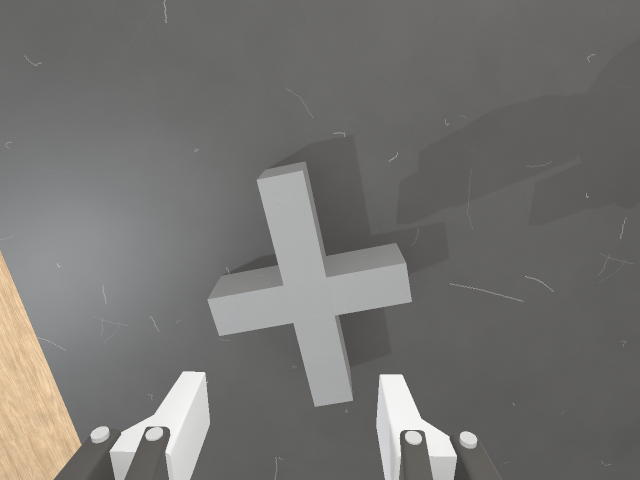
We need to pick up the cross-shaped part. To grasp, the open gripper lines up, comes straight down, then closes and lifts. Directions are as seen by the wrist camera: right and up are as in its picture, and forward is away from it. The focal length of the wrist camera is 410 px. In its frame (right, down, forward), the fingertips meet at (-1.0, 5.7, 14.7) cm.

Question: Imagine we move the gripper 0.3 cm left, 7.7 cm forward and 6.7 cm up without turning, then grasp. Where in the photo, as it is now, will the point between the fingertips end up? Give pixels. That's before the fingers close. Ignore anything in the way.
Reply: (296, 222)

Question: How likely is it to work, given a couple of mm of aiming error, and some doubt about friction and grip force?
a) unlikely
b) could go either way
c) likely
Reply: c

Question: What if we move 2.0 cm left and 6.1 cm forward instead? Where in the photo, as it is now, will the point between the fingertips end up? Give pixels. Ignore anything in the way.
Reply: (260, 353)
